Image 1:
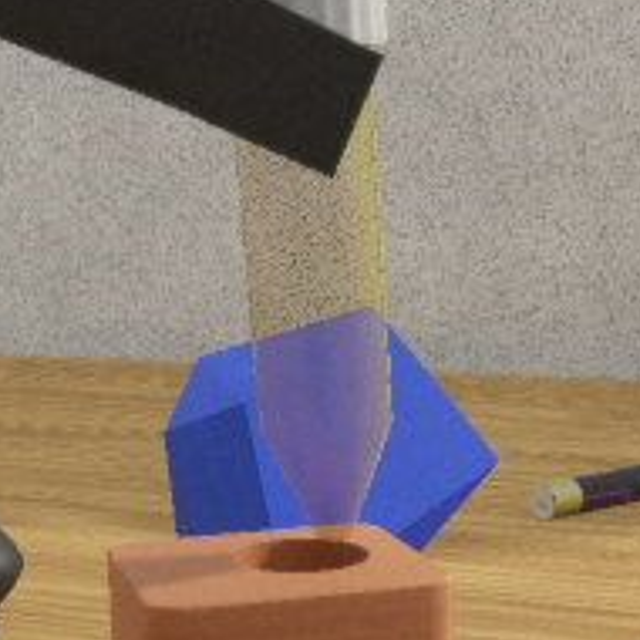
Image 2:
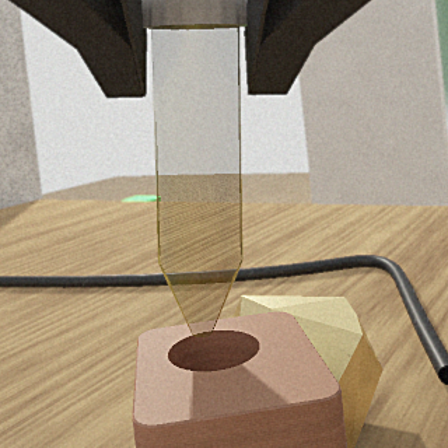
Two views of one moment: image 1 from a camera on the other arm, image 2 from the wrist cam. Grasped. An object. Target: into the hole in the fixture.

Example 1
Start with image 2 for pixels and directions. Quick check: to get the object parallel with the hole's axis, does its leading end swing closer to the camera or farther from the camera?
Closer
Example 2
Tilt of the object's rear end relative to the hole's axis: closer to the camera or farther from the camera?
Closer
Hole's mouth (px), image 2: (213, 349)
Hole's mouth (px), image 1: (301, 554)
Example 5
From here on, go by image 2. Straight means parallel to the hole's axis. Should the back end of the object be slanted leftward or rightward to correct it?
It should be slanted leftward.
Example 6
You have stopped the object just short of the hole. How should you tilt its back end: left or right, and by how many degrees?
Left, 5°
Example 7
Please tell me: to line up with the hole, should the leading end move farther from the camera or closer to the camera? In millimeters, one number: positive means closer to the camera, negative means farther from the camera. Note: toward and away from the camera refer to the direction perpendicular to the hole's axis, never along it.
5
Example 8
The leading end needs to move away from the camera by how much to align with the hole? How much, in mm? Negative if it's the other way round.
-5
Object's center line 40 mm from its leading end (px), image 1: (312, 243)
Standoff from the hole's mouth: 2 mm
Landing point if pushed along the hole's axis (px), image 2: (202, 339)
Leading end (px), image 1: (334, 537)
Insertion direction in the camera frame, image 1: [0.02, 0.96, 0.26]
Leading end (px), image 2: (201, 332)
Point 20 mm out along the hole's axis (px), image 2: (202, 251)
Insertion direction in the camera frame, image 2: [0.11, 0.99, 0.03]
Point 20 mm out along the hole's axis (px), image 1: (297, 408)
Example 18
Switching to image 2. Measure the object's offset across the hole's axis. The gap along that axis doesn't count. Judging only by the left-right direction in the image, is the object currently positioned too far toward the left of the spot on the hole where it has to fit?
Yes
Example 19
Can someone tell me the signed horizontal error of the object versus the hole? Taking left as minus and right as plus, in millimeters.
-2 mm
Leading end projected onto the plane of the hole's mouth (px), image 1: (334, 548)
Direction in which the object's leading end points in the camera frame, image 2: [0.02, 0.99, 0.10]
